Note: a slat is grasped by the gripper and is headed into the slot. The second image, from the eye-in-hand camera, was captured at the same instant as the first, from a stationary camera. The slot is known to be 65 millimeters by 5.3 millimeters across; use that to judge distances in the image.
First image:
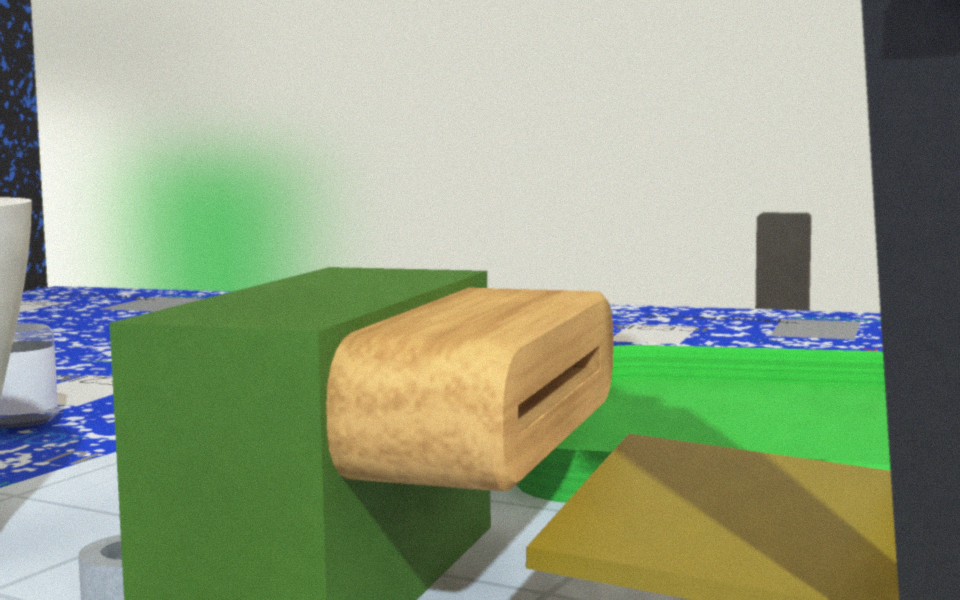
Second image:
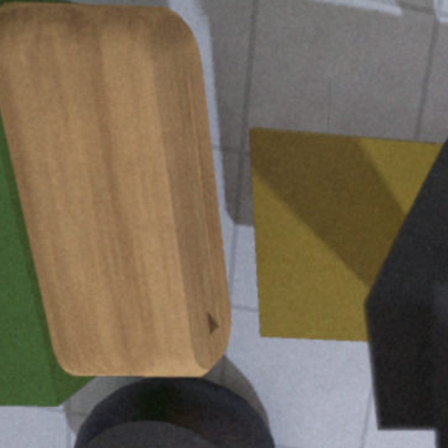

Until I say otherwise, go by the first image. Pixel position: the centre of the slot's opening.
(564, 385)
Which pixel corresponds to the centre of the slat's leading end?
(582, 493)
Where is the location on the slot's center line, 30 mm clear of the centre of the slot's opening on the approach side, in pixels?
(712, 392)
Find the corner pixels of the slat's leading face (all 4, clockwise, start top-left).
(628, 433), (627, 451), (525, 568), (525, 546)
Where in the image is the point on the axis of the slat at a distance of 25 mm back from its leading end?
(709, 513)
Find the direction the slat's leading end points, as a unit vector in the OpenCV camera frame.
[-0.92, -0.10, 0.37]
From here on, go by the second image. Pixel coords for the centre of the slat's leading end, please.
(256, 238)
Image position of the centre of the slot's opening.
(199, 212)
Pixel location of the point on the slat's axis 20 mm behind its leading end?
(326, 242)
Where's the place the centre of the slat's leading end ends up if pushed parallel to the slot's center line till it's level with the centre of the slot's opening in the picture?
(233, 237)
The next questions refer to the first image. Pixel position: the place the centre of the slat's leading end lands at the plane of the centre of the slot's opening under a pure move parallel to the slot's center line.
(549, 490)
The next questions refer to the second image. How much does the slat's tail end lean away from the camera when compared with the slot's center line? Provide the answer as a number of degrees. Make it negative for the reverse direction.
+4
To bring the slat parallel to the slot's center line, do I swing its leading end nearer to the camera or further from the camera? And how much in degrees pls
4° further
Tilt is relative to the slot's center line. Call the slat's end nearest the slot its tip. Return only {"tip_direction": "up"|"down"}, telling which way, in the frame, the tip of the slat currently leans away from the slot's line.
{"tip_direction": "up"}
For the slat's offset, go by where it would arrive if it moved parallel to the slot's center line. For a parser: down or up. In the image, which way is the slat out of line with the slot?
down
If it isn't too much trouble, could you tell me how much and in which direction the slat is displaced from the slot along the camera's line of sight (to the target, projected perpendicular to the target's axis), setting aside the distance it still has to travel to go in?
21.0 mm away from the camera
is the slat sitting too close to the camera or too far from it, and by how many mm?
too far from the camera, 21.0 mm
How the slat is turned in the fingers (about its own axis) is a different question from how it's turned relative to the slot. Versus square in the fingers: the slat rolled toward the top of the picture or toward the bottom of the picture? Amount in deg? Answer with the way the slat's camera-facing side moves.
7° up
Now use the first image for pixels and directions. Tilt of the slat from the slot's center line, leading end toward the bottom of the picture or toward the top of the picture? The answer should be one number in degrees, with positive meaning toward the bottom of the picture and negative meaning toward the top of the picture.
-4
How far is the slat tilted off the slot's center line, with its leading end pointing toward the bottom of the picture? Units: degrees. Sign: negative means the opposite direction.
-4
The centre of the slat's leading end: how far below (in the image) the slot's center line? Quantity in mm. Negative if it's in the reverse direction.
+21.1
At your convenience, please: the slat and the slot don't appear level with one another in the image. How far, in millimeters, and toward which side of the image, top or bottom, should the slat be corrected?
Toward the top, 21.1 mm
